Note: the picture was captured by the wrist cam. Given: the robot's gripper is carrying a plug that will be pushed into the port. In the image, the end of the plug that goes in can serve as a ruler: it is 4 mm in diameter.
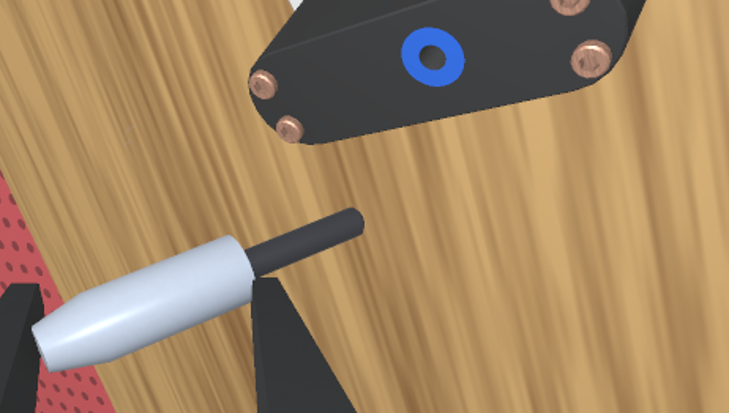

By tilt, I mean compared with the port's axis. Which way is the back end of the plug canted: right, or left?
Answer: It's canted left.
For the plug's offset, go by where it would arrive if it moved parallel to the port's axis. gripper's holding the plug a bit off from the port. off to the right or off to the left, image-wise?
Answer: to the right
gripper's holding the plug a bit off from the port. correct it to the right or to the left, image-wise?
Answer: to the left
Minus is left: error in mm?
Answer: 3 mm
